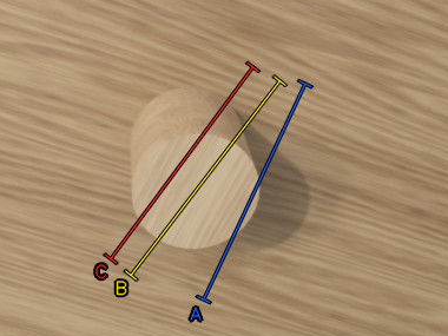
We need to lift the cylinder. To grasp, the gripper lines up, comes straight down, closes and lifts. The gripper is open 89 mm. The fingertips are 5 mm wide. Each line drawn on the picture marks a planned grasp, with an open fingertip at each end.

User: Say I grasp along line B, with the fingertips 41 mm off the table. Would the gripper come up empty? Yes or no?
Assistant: No
